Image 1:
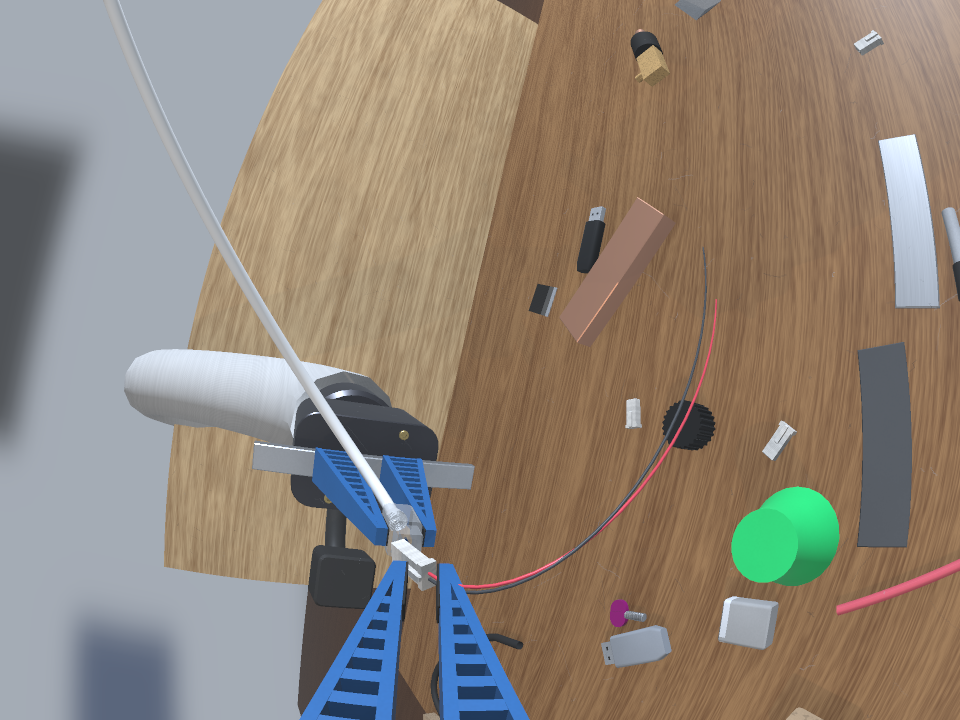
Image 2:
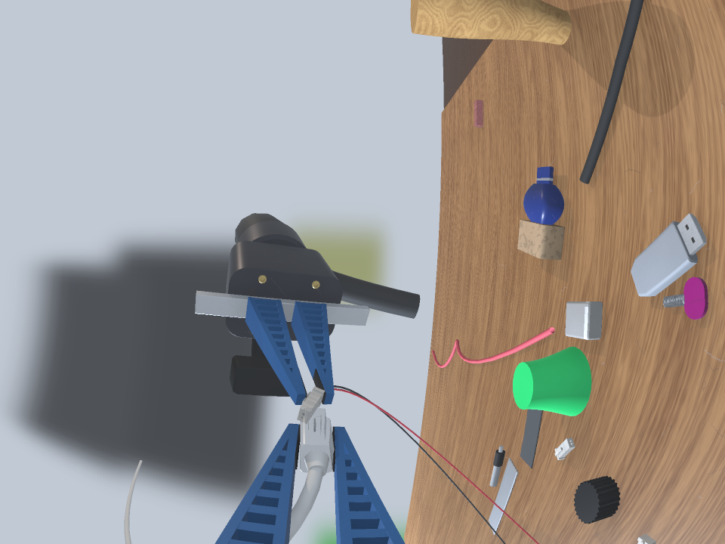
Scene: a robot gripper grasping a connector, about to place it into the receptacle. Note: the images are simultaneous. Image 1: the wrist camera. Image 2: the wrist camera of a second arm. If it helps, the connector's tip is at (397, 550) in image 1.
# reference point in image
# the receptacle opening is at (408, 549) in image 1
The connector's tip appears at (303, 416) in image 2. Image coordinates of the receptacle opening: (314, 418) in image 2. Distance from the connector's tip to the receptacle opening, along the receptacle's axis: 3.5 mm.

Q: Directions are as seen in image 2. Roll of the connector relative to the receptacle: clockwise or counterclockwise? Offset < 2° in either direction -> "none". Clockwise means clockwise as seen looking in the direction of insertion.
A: Counterclockwise

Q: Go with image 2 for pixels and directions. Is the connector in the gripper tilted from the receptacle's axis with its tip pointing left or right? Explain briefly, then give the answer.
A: Tip at (303, 416)
10 mm back along its center line: (311, 403)
If it were straight, that would be at (303, 402)
The difference has a component of 8.7 px right
At about 2.35 px/mm, that's 8.7 / 2.35 = 3.7 mm
Its back end leans asin(3.7 / 10) = 22° that way, so its tip points left
Final answer: Left

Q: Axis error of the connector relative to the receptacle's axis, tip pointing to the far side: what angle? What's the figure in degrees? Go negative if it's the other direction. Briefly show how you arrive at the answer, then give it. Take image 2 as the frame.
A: Tip at (303, 416)
10 mm back along its center line: (311, 403)
If it were straight, that would be at (303, 402)
The difference has a component of 0.0 px to the far side
At about 1.93 px/mm, that's 0.0 / 1.93 = 0.0 mm
Its back end leans asin(0.0 / 10) = 0° that way
Final answer: 0

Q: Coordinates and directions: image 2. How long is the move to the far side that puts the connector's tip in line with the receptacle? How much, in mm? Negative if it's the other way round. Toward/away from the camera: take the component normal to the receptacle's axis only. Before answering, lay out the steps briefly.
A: Image 2: tip at (303, 416), receptacle at (314, 418)
Image 1: tip at (397, 550), receptacle at (408, 549)
Let g be the gap along the axis, d the offset away from image 2's camera, and s the offset to the right in image 2
s ≈ -4.5 mm
In image 2 it looks 1.2 mm out along the axis: 0.58 g - 0.81 d - 0.02 s = 1.2
In image 1 it looks -3.3 mm across the axis (right is positive): 0.51 d + 0.86 s = -3.3
Solving: g = 3.5 mm, d = 1.1 mm
Final answer: -1.1
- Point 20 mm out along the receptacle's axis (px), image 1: (422, 580)
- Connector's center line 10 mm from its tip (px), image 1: (415, 565)
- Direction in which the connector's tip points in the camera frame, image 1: [-0.65, -0.12, 0.75]
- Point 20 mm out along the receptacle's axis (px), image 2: (313, 392)
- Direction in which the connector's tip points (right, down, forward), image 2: [-0.23, 0.17, -0.96]
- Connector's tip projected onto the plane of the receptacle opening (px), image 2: (303, 421)
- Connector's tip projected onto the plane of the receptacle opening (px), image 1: (395, 545)
